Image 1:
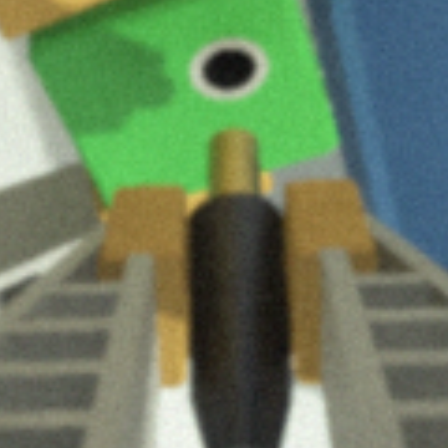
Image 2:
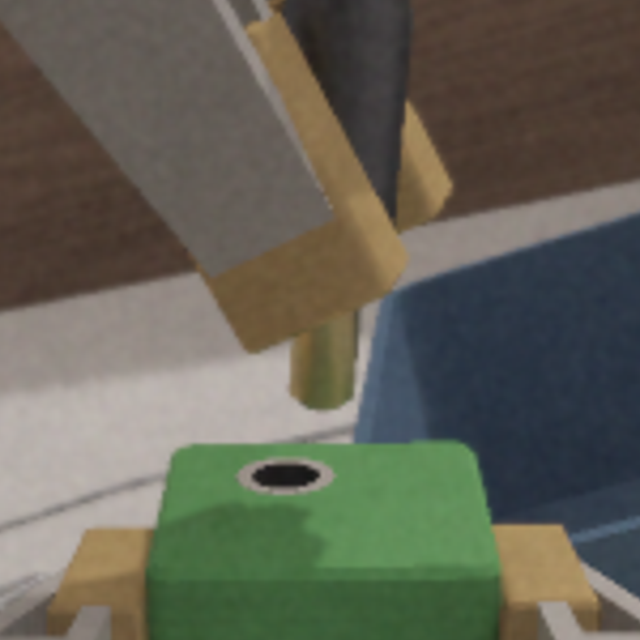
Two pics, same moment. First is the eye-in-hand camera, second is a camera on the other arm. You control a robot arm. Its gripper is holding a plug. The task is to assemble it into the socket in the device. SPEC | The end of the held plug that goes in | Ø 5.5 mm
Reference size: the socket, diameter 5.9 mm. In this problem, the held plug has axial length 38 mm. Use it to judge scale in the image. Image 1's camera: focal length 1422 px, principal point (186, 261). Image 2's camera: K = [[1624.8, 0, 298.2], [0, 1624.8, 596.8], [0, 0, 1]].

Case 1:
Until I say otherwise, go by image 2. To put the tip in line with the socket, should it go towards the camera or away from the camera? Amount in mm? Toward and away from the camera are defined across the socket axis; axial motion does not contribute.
1.5 mm away

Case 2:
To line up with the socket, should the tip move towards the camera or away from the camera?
Away

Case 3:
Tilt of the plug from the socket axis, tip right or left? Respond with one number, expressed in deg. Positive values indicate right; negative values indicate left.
-4

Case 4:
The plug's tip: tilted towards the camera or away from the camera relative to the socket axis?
Away

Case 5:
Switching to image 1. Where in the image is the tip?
(233, 139)

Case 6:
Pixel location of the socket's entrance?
(229, 69)

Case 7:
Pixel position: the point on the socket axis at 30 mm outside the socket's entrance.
(269, 278)

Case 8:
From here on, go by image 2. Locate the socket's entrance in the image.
(285, 476)

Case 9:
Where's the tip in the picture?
(321, 400)

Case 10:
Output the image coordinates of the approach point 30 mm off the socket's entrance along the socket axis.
(278, 118)

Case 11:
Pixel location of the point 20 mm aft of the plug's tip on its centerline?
(337, 166)

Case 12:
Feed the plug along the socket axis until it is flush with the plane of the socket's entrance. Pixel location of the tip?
(321, 482)

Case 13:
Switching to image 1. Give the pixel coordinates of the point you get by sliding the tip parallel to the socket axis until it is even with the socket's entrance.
(224, 94)
